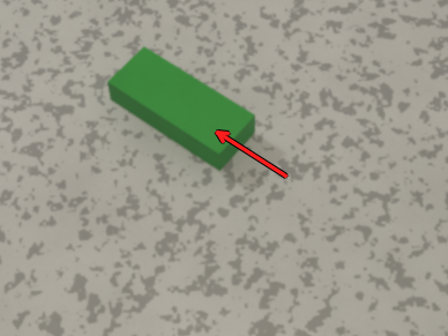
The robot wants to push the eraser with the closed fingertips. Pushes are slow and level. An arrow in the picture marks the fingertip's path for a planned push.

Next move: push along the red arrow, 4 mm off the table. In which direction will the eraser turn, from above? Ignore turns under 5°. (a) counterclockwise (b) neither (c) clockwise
b
